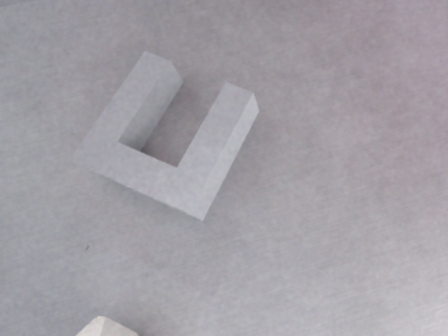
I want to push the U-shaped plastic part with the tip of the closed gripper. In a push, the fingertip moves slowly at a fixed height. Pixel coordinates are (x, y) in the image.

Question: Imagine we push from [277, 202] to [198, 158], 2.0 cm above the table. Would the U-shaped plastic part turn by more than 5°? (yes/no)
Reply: no
